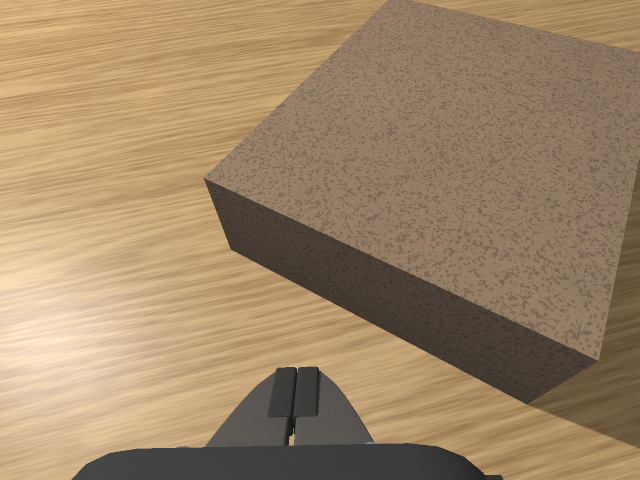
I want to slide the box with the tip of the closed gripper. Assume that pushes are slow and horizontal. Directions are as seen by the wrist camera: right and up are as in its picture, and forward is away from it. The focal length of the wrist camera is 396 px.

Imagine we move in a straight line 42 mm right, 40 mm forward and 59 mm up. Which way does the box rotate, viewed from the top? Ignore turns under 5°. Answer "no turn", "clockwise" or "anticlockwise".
no turn

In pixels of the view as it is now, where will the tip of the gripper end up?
(405, 199)

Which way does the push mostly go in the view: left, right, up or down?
up

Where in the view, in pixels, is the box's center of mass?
(444, 153)

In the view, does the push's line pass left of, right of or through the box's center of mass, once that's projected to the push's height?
Through it

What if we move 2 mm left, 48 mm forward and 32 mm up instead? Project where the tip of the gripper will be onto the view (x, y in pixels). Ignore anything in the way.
(300, 262)
